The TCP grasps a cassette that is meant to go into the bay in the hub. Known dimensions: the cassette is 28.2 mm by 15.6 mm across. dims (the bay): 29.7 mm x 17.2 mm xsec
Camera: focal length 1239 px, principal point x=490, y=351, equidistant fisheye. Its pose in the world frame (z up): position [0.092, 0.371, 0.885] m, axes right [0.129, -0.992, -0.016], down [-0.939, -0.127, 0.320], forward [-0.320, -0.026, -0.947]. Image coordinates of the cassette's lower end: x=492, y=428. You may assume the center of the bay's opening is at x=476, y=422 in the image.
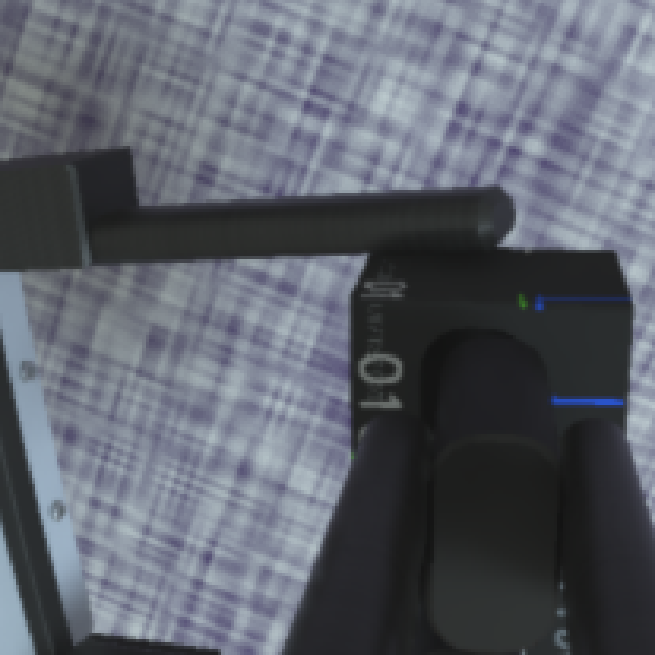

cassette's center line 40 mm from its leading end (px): x=494, y=541
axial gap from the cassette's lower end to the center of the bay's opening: 4.7 mm
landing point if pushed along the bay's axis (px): x=492, y=416
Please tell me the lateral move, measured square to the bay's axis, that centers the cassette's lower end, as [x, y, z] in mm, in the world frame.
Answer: [-1.2, 2.4, 0.0]
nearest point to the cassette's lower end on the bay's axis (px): x=475, y=433
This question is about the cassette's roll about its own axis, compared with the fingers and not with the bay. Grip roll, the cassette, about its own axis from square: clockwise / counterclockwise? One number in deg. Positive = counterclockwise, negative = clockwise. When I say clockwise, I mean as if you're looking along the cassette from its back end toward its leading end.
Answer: 0
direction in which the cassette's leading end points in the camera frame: [0.00, -0.27, 0.96]
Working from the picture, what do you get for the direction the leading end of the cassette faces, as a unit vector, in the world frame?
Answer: [-0.05, 0.01, -1.00]
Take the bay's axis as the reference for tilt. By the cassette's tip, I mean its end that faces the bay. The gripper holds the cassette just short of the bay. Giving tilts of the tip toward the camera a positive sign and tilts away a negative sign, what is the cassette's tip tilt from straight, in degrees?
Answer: -3°
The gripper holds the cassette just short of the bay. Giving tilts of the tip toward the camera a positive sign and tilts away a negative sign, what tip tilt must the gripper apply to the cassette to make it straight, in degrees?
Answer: +3°
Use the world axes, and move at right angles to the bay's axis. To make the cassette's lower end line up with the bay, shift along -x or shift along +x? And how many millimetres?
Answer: -x, 1.2 mm
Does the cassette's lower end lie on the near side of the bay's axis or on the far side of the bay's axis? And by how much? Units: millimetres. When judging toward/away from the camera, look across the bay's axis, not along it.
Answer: near side, 1.1 mm
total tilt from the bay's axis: 3 degrees
